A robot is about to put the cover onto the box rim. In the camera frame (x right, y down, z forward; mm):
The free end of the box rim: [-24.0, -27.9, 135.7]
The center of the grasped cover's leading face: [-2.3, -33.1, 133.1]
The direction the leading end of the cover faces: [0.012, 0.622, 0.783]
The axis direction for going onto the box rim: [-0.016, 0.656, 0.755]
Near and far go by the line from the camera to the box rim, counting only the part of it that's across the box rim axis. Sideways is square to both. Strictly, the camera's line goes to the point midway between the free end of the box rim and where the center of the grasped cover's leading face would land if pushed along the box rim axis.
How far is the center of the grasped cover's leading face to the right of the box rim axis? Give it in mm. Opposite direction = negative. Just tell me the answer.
21.8
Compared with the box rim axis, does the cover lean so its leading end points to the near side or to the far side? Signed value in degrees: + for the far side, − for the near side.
2
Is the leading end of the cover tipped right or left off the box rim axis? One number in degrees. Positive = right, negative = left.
2
